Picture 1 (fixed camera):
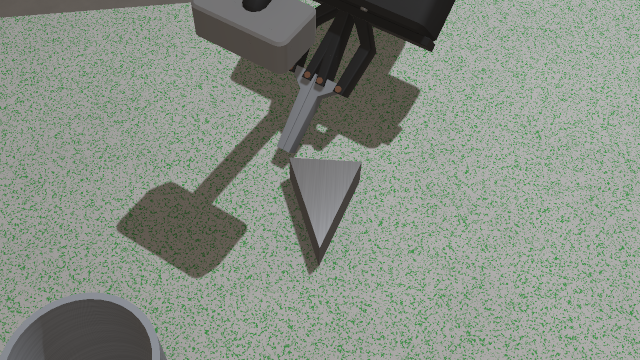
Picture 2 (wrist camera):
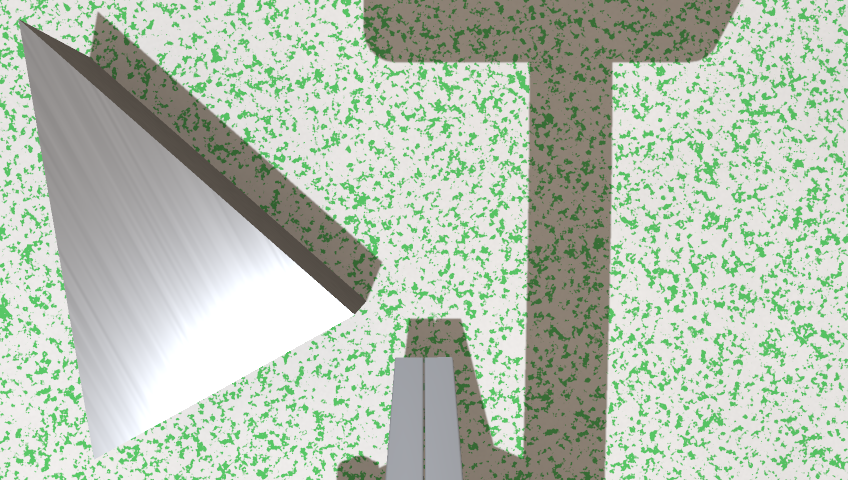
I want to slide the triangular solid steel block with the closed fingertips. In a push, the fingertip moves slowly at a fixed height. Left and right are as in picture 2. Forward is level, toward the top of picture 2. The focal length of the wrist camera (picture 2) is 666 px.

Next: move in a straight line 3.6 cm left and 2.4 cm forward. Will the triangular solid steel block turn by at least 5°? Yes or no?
Yes
